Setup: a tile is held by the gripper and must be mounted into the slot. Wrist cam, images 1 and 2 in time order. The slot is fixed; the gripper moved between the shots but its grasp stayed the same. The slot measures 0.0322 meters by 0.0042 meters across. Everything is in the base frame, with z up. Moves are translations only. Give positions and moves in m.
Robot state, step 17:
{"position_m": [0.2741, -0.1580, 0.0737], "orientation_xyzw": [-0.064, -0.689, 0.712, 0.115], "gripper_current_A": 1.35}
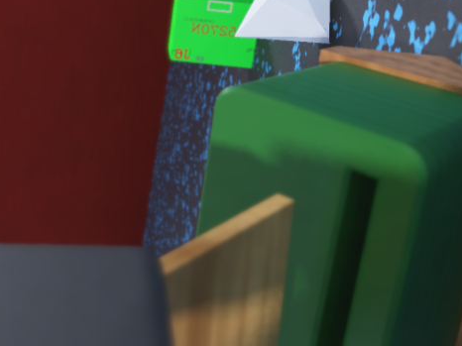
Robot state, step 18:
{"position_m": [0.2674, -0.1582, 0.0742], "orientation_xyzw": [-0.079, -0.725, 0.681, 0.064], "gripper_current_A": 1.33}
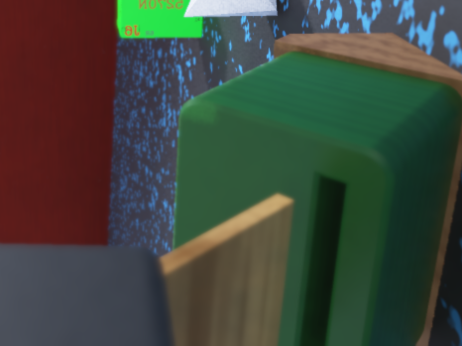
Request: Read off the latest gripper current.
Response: 1.33 A
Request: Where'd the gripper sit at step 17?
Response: [0.2741, -0.1580, 0.0737]
